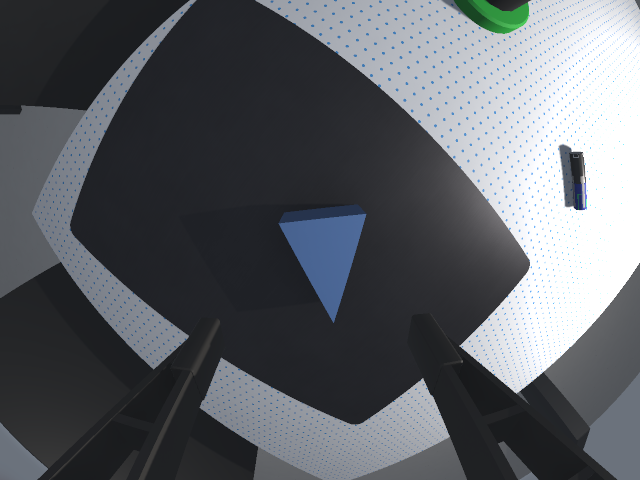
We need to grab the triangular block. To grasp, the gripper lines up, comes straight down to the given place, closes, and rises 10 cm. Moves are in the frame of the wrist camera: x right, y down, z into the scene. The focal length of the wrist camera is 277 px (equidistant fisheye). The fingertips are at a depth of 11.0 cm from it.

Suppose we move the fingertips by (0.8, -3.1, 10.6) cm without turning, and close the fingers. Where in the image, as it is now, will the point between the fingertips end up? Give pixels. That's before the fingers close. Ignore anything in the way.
(327, 251)

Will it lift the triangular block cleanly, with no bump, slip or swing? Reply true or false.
true
